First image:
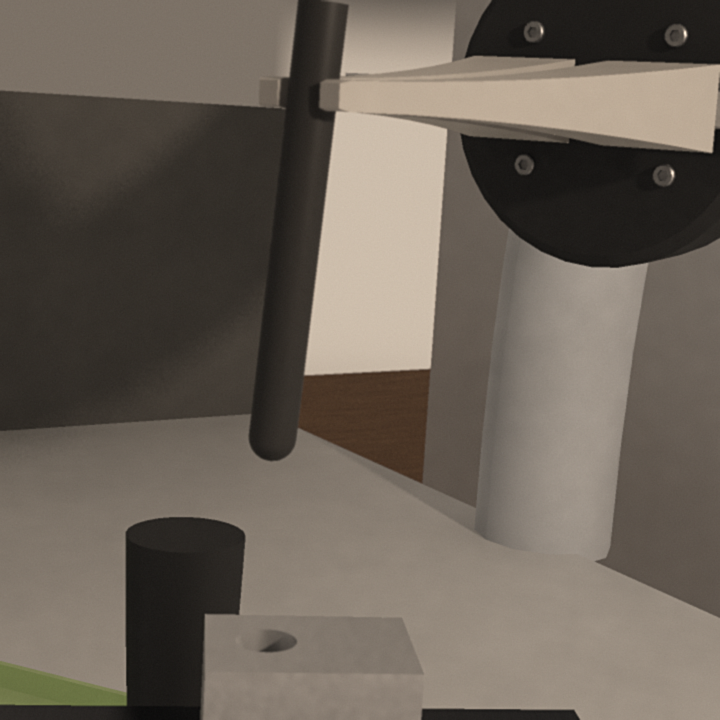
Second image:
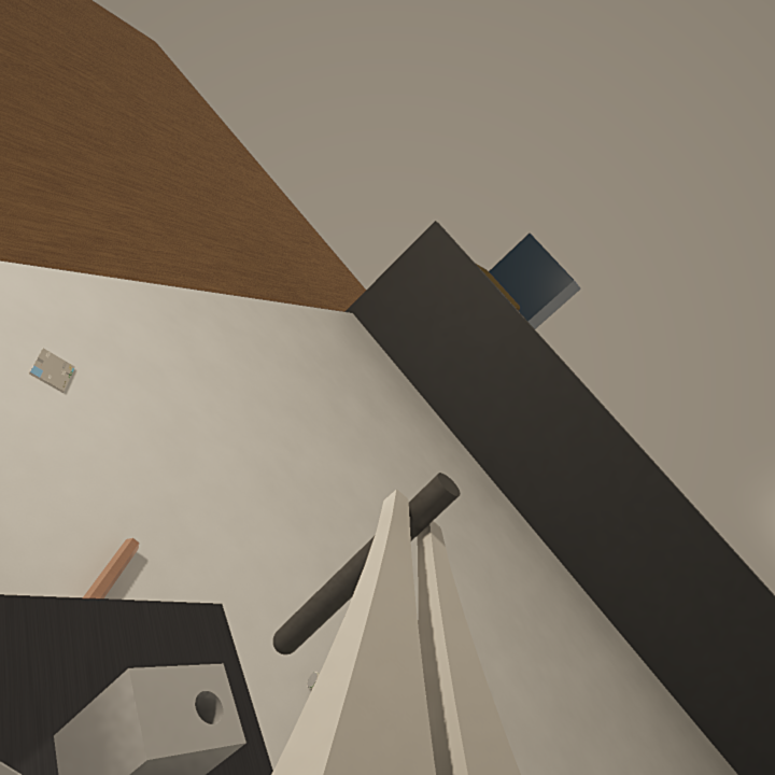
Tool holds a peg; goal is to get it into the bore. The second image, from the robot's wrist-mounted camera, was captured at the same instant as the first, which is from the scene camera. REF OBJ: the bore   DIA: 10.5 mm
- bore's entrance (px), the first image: (266, 640)
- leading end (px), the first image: (269, 459)
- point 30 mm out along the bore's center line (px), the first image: (275, 469)
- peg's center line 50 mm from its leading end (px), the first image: (305, 157)
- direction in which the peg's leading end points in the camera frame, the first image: [-0.13, 0.97, 0.20]
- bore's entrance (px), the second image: (209, 707)
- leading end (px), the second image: (278, 648)
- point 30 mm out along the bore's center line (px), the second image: (273, 654)
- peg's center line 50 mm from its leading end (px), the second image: (388, 542)
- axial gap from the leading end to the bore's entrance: 31.9 mm
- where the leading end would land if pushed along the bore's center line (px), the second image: (211, 703)
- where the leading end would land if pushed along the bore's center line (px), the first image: (260, 642)
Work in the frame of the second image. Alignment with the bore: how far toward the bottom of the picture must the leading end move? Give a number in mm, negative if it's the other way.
0.5
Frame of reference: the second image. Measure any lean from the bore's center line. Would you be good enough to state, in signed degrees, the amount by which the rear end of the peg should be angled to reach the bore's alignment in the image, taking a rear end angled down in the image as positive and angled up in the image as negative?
+3°
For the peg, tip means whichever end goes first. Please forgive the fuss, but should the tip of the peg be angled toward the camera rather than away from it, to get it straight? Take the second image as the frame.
Yes
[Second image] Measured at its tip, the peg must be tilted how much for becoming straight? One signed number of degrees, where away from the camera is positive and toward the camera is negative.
-2°
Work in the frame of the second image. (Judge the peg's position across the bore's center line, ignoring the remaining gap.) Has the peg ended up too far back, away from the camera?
Yes
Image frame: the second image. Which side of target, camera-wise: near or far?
Far.
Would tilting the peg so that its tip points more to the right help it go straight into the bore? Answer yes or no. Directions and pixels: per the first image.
yes
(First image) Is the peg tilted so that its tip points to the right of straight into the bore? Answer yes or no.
no
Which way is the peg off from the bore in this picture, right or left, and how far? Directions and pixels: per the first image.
Left, 0.9 mm
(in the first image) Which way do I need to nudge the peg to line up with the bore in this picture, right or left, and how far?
Right, 0.9 mm
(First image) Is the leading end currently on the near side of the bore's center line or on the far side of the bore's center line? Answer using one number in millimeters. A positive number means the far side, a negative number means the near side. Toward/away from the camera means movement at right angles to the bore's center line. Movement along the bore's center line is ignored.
-1.1
